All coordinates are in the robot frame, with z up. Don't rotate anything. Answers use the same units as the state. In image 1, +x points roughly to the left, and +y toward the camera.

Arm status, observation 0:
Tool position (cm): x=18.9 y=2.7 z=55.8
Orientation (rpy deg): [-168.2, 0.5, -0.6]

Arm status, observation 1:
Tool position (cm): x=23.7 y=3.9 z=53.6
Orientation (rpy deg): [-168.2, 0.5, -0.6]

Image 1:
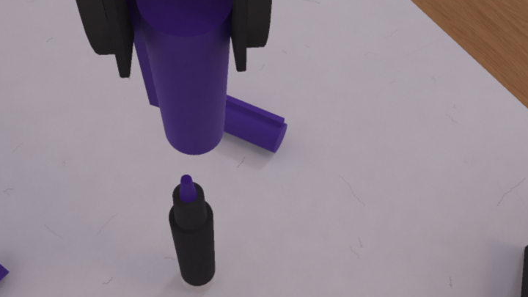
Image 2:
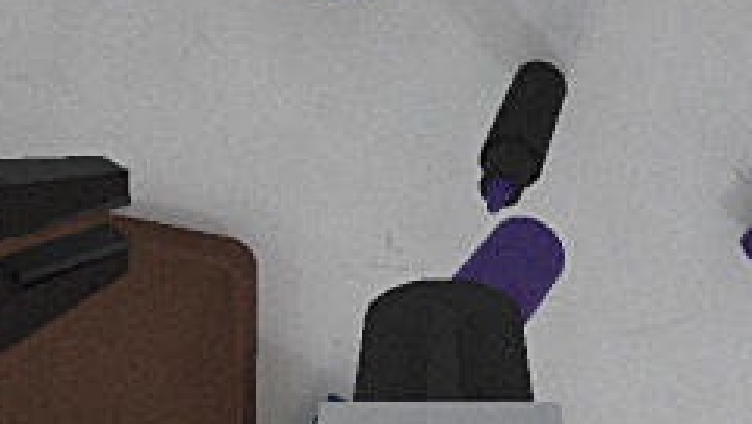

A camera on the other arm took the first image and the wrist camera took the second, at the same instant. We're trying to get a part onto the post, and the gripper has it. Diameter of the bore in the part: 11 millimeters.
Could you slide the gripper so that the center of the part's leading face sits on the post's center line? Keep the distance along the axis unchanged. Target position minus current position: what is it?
x=0.3 y=0.8 z=0.0
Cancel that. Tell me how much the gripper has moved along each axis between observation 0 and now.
x=4.8 y=1.2 z=-2.2
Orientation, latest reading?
[-168.2, 0.5, -0.6]
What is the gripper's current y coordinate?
3.9
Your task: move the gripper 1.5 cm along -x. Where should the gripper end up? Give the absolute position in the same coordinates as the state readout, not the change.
x=22.2 y=3.9 z=53.6
